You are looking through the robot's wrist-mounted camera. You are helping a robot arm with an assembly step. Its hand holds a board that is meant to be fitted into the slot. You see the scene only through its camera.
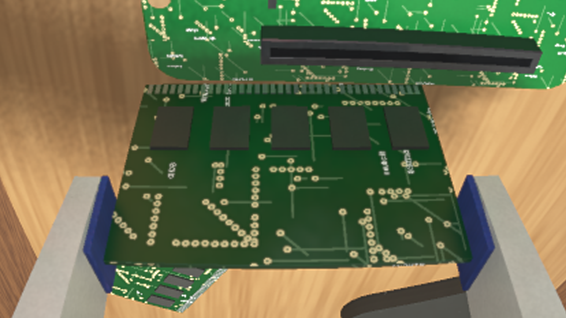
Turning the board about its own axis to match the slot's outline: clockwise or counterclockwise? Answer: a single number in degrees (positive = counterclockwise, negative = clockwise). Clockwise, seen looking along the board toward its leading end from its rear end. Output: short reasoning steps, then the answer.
Across its leading end, its midline runs from (151, 86) to (415, 86)
Matched to the slot, that would run from (151, 84) to (415, 88)
So it's rolled about 1° counterclockwise
Answer: -1
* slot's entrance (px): (410, 57)
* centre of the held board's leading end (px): (284, 85)
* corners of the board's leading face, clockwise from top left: (151, 83), (416, 84), (415, 88), (152, 88)
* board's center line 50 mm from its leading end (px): (290, 250)
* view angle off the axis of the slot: 39 deg
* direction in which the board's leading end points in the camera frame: [0.00, -0.71, 0.71]
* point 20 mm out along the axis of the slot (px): (426, 107)
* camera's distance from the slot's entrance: 14.1 cm
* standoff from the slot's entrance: 5.6 mm
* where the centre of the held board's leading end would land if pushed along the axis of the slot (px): (284, 72)
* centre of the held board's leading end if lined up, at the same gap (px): (414, 69)
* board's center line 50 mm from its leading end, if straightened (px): (290, 250)
